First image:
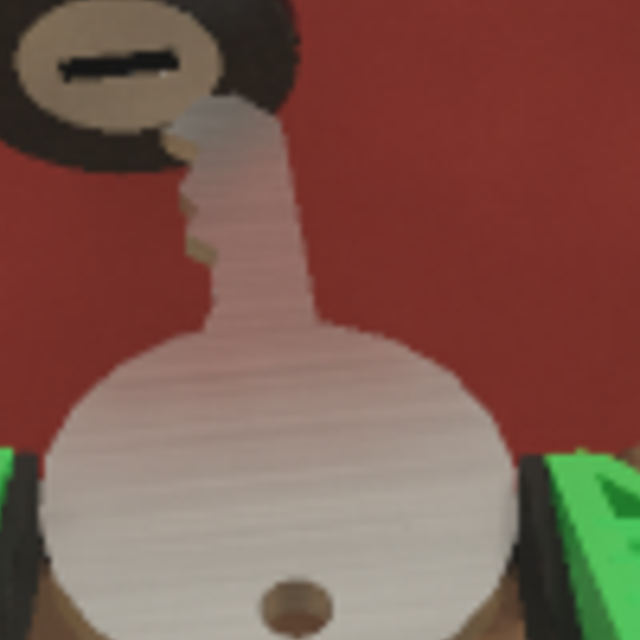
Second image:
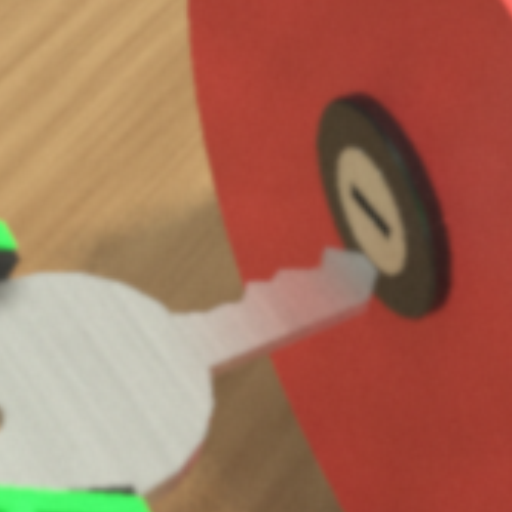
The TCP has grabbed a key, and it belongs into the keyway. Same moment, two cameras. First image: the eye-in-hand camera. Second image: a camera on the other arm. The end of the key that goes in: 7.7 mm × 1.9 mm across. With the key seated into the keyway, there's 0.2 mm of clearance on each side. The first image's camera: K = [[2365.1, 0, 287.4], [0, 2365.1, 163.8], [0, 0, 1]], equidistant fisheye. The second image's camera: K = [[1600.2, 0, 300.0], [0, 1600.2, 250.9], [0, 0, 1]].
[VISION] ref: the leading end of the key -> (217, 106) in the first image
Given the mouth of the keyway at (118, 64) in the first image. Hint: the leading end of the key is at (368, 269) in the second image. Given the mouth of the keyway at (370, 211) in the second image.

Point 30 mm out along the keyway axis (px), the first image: (106, 444)
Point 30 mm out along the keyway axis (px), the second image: (102, 316)
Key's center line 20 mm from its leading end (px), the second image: (199, 338)
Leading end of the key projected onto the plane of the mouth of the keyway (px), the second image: (403, 254)
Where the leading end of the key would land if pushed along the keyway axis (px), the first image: (217, 60)
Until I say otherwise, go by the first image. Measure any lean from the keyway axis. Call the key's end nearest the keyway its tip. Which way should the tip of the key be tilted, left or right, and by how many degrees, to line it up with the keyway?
Right, 5 degrees
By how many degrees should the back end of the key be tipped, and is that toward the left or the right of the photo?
5°, toward the left.
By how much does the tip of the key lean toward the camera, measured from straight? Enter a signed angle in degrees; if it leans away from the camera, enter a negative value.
-9°
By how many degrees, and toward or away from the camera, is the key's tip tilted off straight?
9 degrees, away from the camera.
